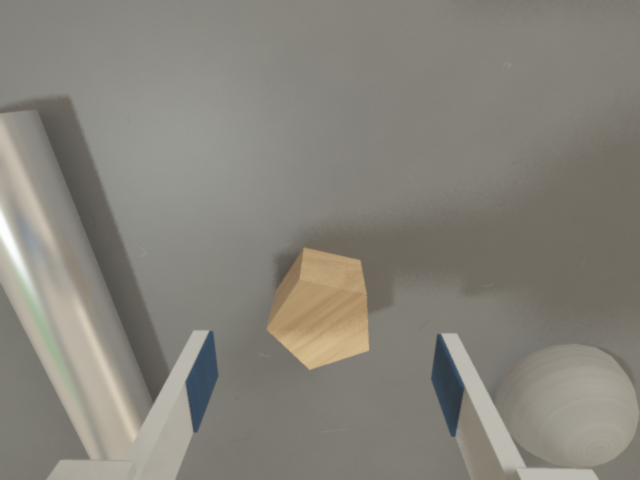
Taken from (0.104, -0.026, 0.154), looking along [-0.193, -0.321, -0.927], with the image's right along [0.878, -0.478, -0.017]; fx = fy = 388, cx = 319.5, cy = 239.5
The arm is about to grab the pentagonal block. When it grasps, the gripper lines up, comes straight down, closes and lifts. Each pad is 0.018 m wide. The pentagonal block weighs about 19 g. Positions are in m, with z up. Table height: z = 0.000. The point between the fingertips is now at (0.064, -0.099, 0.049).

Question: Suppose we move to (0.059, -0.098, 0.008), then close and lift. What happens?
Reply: It's held firmly, and lifts cleanly.

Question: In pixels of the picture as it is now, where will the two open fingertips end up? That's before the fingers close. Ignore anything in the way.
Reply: (230, 295) and (398, 297)

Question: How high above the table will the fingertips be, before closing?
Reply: 0.008 m

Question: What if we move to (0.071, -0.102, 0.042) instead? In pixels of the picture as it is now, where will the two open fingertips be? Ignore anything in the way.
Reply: (243, 339) and (451, 342)

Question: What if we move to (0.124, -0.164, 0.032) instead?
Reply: (445, 384) and (629, 387)

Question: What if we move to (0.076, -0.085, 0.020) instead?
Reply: (241, 265) and (430, 267)
